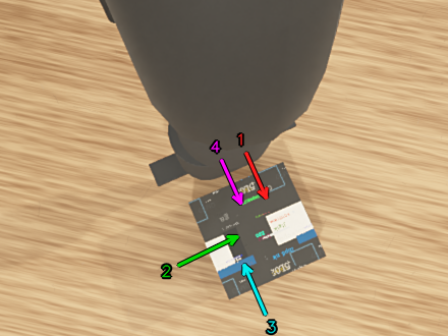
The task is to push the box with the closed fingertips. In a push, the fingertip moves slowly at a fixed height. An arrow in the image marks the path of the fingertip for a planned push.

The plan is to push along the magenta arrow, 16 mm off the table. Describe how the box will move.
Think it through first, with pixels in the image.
The push goes from (221, 160) to (240, 202).
In the image, it goes mostly down.
The center of mass is at (253, 229).
The push's line passes through the center of mass.
Pushing down, through the center of mass, slides it with almost no turn.
Answer: It slides along with almost no turn.
